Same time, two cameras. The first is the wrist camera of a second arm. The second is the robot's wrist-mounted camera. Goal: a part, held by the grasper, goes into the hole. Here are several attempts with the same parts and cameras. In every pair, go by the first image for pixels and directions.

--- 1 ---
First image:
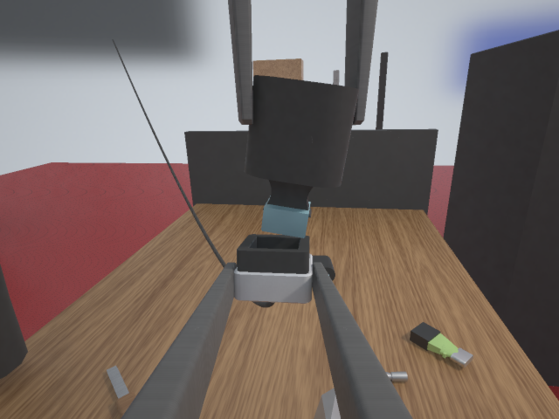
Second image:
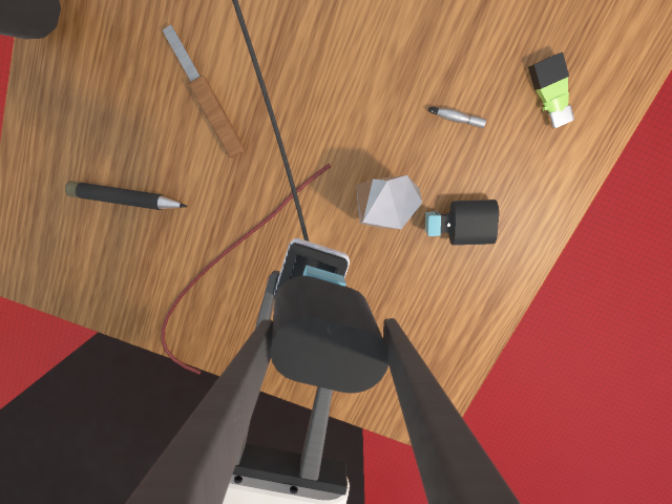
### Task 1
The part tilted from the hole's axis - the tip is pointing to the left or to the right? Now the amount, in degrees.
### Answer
7° left
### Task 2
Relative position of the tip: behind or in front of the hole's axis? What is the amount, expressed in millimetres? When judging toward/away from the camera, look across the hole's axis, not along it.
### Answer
0.9 mm in front
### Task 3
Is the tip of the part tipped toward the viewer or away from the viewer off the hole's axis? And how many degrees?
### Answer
9° away
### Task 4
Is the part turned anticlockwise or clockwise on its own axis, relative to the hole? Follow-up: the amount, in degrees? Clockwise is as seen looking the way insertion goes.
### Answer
1° clockwise
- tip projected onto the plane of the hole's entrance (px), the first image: (285, 242)

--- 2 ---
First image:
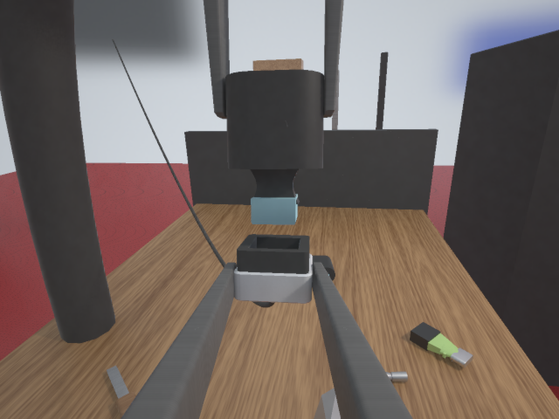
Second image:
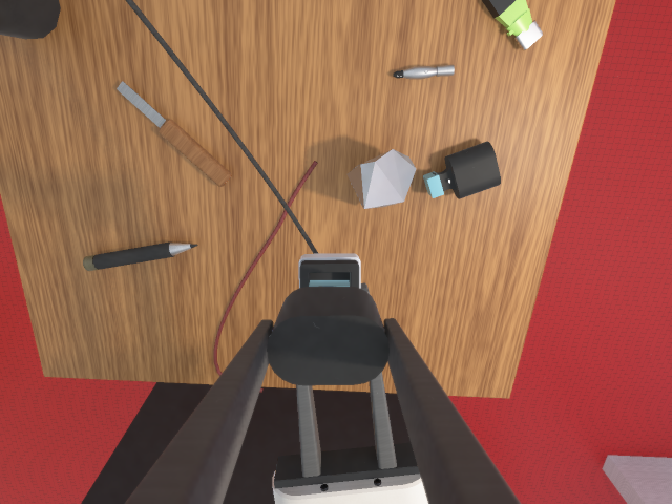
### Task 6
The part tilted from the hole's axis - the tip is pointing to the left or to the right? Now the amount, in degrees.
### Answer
0°
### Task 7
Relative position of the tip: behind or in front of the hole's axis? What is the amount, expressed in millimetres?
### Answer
0.1 mm in front
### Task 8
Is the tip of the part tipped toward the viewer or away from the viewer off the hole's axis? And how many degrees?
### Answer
0°
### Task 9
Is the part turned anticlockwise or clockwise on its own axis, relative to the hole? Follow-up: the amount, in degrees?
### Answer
0°
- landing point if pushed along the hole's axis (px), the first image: (275, 242)

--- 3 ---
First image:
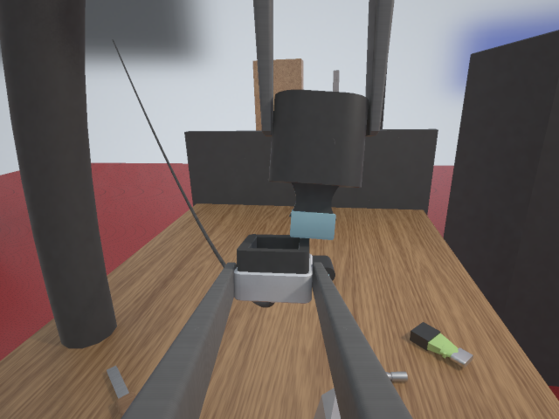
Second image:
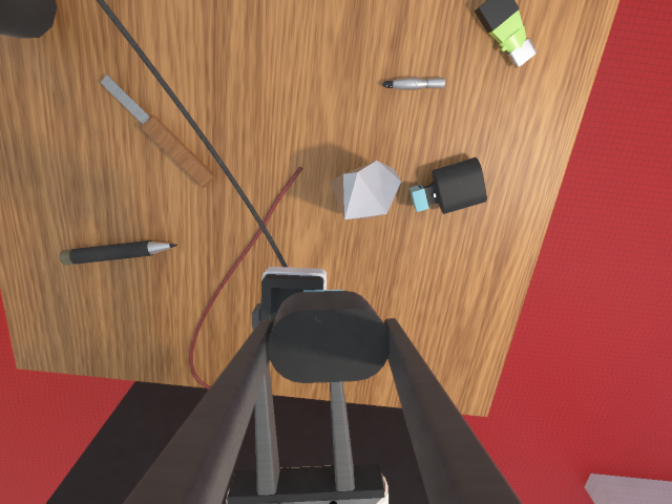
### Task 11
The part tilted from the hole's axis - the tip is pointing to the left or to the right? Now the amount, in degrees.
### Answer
4° left
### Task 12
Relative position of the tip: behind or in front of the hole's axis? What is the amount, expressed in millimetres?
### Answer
1.2 mm behind
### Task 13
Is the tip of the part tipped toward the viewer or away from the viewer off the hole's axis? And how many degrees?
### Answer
6° toward
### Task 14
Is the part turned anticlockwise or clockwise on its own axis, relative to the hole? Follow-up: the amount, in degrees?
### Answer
3° anticlockwise
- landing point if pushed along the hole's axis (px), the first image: (310, 242)

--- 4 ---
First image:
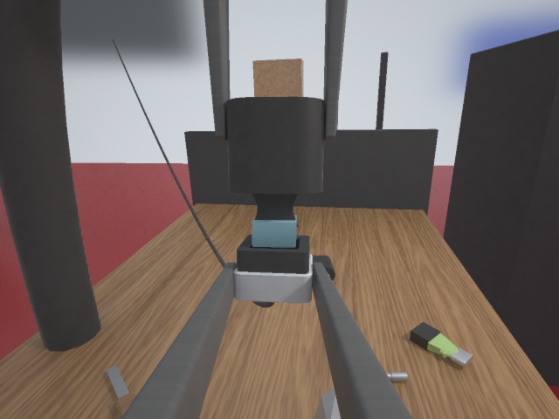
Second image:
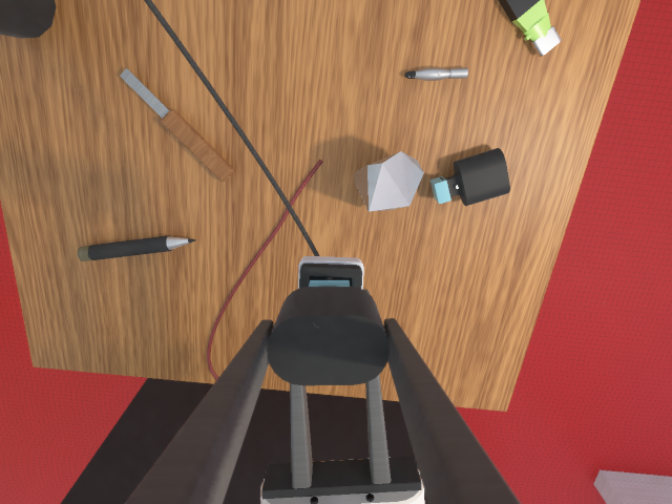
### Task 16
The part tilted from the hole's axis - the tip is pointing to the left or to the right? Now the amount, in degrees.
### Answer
0°
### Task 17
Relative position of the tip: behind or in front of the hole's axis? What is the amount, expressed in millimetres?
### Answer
0.2 mm in front
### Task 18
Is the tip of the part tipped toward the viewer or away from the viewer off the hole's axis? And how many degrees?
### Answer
0°
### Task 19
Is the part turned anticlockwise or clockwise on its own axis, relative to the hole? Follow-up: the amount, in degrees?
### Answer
3° anticlockwise
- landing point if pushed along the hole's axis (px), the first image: (275, 242)
